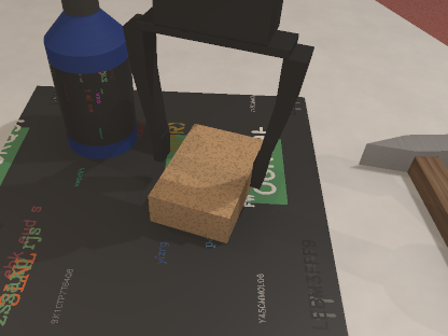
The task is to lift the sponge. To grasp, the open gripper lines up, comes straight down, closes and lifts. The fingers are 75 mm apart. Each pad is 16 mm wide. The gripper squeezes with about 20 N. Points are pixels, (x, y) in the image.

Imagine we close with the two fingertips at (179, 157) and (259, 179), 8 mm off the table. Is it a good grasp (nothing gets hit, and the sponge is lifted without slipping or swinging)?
Yes
